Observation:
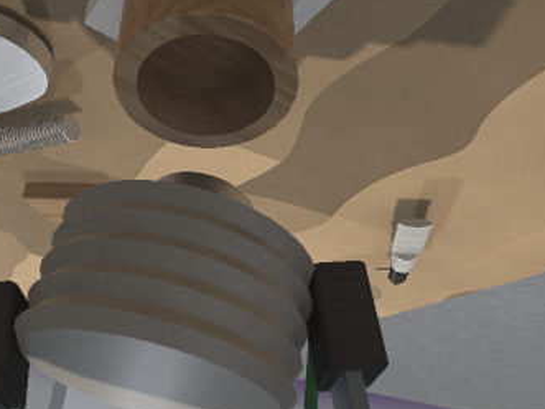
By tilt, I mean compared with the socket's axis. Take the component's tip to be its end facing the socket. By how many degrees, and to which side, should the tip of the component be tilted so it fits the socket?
12° to the left
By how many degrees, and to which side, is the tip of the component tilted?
12° to the right
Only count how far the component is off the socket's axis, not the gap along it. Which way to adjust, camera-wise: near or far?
Near.
